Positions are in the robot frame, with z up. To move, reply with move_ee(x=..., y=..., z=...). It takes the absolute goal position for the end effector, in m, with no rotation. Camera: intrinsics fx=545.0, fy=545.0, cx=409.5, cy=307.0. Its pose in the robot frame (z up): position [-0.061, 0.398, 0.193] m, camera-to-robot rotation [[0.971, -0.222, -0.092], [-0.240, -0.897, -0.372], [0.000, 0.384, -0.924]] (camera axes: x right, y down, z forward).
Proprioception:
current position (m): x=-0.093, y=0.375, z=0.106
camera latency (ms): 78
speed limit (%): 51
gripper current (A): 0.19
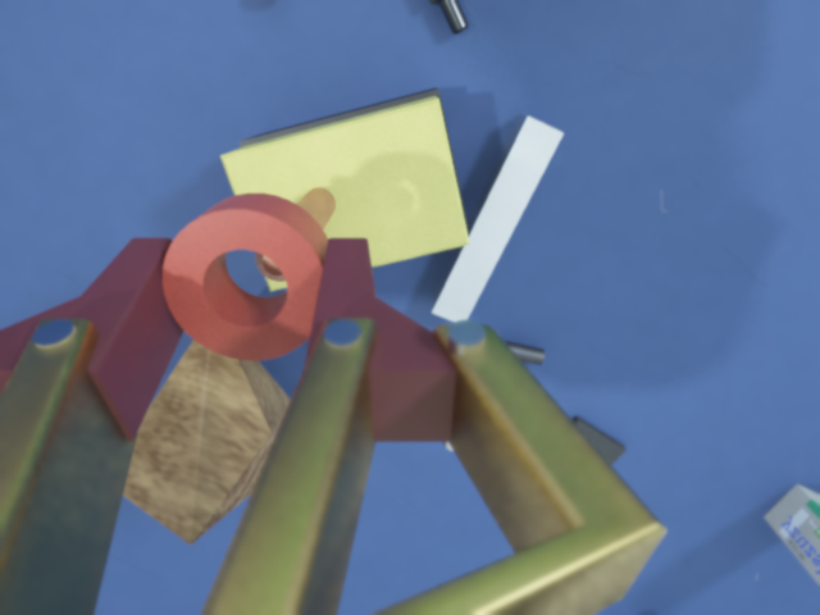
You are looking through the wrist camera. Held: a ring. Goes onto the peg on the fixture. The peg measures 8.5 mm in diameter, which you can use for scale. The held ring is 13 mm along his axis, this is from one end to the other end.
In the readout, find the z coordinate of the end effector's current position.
0.106 m

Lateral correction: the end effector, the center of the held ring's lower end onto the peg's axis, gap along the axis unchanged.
move_ee(x=-0.091, y=0.374, z=0.106)

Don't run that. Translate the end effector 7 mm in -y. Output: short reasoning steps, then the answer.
Now at x=-0.093, y=0.375, z=0.106
Move by x=0.000, y=-0.007, z=0.000
x: -0.093 + 0.000 = -0.093
y: 0.375 - 0.007 = 0.368
z: 0.106 + 0.000 = 0.106
Final answer: move_ee(x=-0.093, y=0.368, z=0.106)
